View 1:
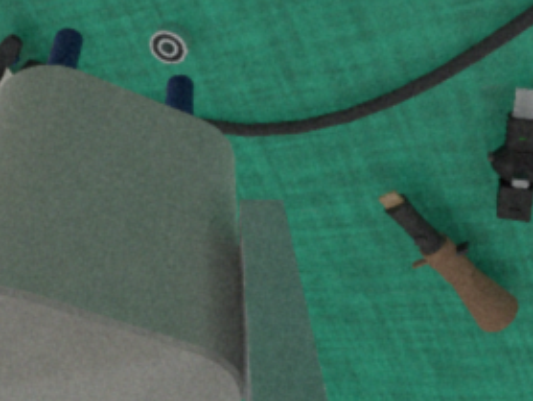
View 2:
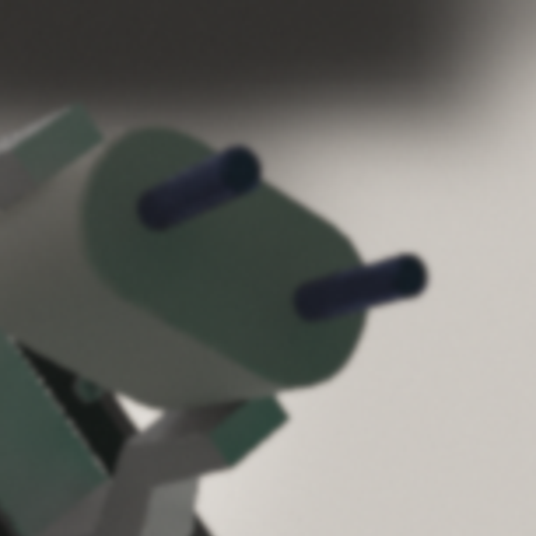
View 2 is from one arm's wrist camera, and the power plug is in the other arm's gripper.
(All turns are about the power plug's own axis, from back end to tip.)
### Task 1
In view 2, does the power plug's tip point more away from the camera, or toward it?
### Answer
toward
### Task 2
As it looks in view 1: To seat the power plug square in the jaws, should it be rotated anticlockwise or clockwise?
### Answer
anticlockwise
